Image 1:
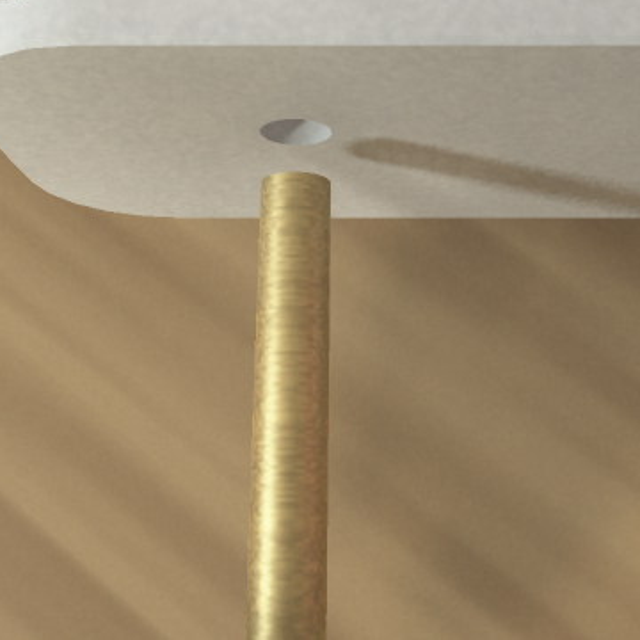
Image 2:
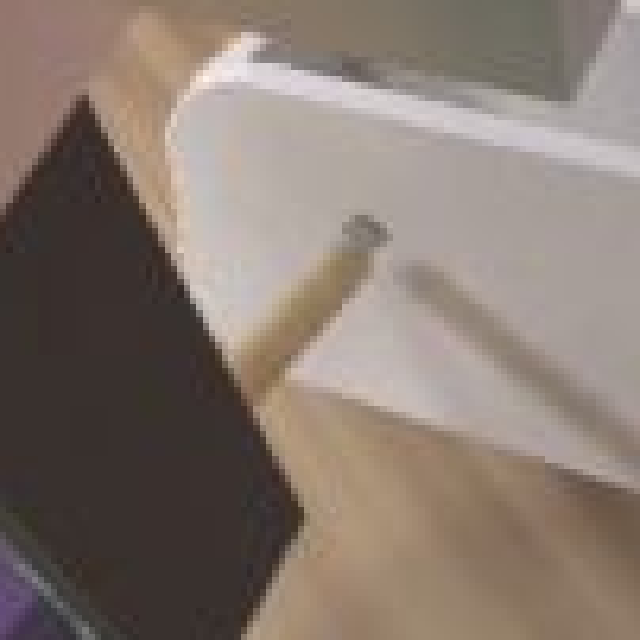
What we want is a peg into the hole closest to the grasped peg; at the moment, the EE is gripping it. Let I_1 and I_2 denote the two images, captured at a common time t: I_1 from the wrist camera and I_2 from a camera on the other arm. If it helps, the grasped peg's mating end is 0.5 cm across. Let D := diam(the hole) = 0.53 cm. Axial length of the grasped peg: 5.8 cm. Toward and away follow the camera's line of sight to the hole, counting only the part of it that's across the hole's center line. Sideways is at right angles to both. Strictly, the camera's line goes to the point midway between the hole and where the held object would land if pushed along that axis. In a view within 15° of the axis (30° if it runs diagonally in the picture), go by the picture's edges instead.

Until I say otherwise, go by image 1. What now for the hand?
It's lined up and straight, so guide it straight in.
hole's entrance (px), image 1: [295, 132]
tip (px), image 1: [296, 183]
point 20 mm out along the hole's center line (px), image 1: [289, 414]
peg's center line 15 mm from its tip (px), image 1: [291, 397]
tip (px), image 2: [348, 259]
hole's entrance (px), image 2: [366, 238]
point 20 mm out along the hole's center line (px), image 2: [262, 355]
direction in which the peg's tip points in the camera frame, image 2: [0.48, -0.58, 0.66]
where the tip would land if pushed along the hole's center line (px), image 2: [367, 238]
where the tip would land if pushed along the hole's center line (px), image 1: [297, 132]
